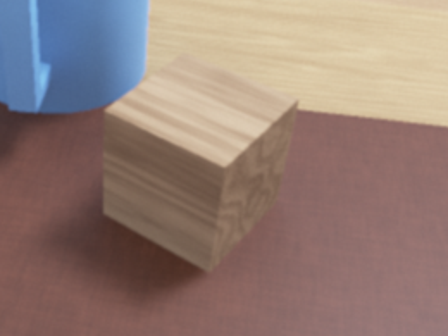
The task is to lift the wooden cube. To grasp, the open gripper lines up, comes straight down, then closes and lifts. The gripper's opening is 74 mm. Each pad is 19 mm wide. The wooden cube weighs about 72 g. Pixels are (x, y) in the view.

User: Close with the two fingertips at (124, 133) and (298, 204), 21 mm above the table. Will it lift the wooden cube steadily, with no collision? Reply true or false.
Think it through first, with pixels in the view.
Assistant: Way in: clear.
The fingers overlap it by 29 mm from their tips.
Width at the pads: 50 mm
Once gripped, the pads press on it head-on.
Weight: about 72 g
Center of mass: (196, 158), 3 mm horizontally from the middle of where it's gripped
The pads can hold that.
Answer: true
